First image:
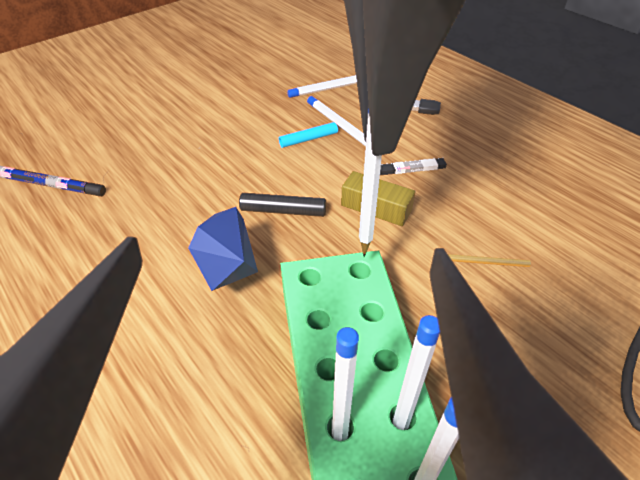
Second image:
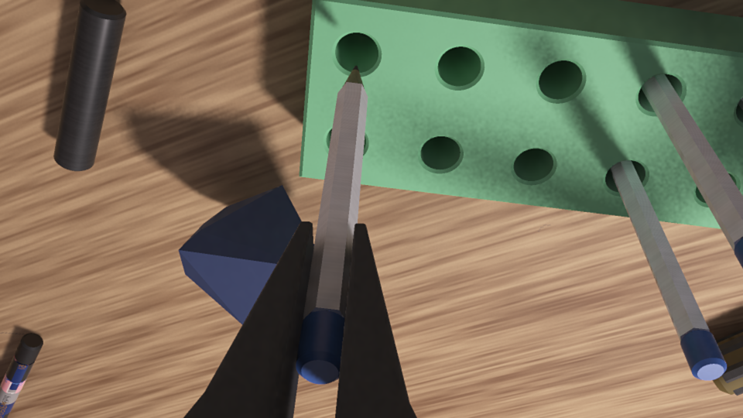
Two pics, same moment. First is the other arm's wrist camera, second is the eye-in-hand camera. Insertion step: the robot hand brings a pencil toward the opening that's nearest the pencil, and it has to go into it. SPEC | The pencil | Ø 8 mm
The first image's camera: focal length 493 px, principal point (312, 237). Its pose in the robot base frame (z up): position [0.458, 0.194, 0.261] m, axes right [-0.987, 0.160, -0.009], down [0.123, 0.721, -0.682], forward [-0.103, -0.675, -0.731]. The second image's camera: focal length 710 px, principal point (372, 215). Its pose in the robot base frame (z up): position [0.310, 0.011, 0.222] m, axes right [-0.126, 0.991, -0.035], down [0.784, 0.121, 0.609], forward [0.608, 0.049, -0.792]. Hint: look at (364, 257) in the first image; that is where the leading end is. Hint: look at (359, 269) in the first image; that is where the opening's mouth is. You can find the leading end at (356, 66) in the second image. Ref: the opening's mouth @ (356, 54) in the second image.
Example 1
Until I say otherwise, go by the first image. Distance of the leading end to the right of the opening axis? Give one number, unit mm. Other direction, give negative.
1.7
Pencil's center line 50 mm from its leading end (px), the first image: (369, 194)
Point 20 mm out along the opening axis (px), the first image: (362, 247)
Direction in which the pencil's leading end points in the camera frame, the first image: [0.02, 0.68, 0.73]
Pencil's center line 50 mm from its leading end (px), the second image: (344, 166)
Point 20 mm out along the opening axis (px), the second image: (352, 86)
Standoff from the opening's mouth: 11.6 mm
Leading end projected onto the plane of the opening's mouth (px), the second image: (358, 49)
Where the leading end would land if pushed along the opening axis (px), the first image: (362, 269)
